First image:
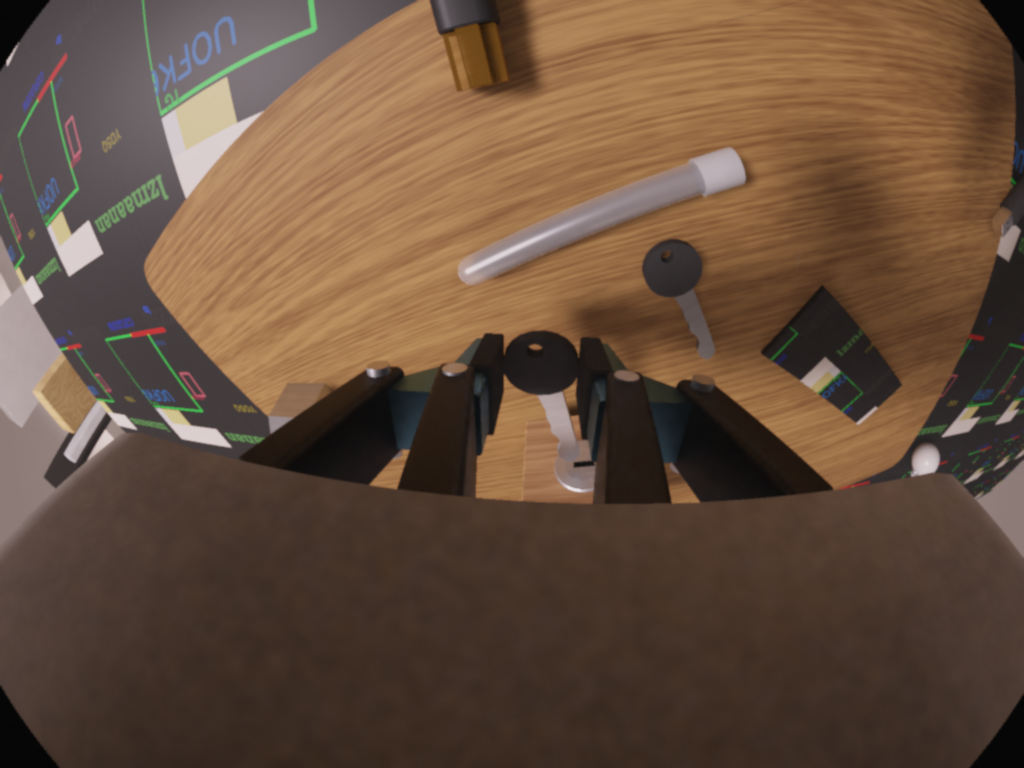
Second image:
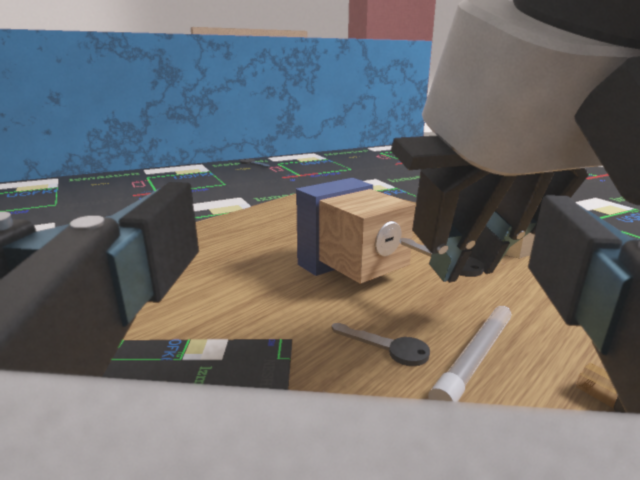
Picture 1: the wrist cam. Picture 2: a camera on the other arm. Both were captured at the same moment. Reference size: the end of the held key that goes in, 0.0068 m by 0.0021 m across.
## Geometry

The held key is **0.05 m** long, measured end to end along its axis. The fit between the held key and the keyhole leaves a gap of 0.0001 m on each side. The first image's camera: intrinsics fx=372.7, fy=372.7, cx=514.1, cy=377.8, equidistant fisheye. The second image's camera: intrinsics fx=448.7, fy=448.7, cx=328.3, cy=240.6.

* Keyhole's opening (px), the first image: (584, 464)
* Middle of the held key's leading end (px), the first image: (570, 458)
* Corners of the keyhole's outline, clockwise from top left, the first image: (573, 462), (594, 460), (594, 465), (573, 467)
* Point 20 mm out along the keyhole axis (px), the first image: (578, 428)
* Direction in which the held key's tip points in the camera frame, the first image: [0.28, 0.71, 0.65]
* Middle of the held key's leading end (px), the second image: (400, 239)
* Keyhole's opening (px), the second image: (389, 239)
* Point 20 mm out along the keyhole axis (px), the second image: (416, 251)
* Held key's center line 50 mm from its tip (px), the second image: (480, 272)
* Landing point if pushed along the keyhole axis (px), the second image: (394, 236)
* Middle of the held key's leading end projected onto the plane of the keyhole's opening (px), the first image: (572, 466)
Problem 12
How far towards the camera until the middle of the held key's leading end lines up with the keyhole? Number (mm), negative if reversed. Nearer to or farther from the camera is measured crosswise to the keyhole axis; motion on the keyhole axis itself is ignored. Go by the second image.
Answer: 3.3
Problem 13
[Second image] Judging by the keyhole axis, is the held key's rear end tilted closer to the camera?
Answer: No
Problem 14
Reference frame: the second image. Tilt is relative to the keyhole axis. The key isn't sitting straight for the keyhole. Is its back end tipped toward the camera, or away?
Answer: Away
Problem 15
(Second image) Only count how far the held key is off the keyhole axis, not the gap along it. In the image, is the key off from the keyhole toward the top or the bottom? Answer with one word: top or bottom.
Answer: top
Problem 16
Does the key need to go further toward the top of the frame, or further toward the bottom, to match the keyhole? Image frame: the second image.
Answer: Further toward the bottom
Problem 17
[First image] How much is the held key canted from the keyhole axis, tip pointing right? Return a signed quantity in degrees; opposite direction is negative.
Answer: 3.3
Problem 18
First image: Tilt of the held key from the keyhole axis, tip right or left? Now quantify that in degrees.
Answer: Right, 3.3 degrees
